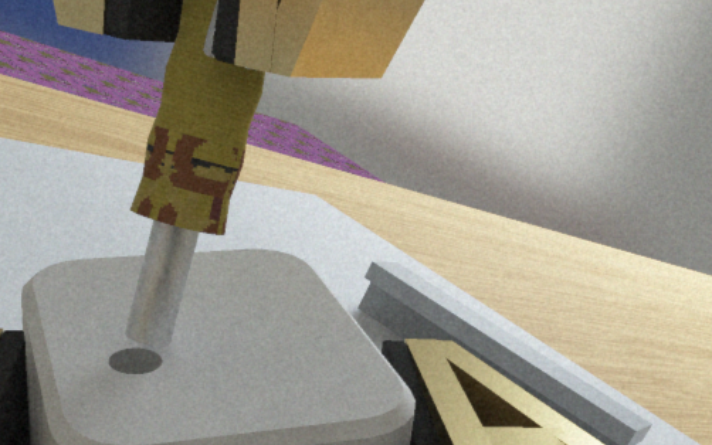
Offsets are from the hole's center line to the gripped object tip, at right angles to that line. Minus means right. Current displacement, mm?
-1 mm
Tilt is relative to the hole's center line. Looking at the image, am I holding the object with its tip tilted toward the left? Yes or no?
Yes
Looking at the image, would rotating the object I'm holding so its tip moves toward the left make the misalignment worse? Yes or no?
Yes
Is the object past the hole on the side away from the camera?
Yes
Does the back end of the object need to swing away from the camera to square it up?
No
